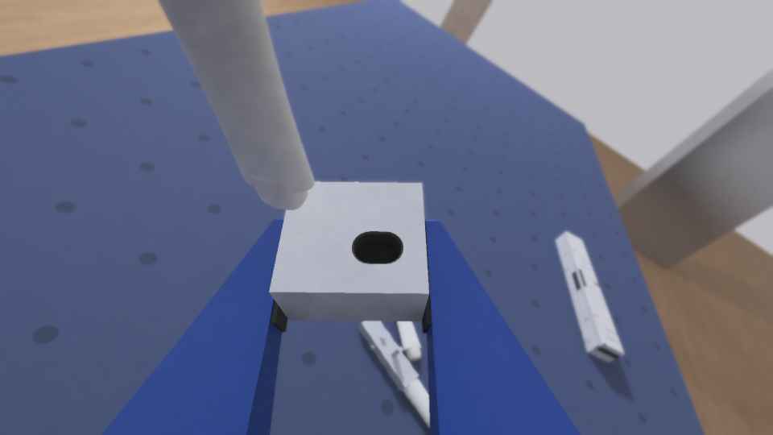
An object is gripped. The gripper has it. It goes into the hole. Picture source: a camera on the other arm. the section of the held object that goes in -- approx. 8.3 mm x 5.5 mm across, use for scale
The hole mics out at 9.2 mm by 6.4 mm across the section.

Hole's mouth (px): [377, 247]
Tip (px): [286, 199]
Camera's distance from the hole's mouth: 6.8 cm
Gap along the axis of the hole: 11 mm
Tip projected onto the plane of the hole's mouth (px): [299, 233]
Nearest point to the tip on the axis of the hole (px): [376, 214]
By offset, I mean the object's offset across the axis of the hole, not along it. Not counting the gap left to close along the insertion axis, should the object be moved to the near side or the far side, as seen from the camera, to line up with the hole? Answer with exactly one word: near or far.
near
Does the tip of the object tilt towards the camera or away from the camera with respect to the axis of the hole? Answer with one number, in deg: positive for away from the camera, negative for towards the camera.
0.8
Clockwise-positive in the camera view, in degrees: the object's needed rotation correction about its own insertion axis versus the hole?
-10.4°
